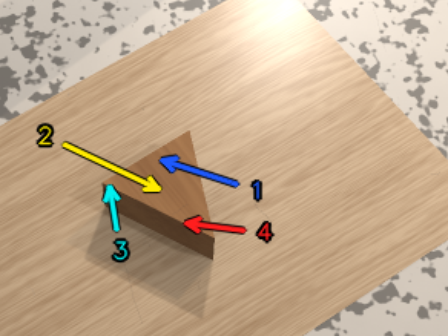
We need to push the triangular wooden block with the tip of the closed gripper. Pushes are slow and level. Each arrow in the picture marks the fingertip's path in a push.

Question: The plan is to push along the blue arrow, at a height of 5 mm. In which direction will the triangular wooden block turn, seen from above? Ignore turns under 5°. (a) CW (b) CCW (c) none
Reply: b
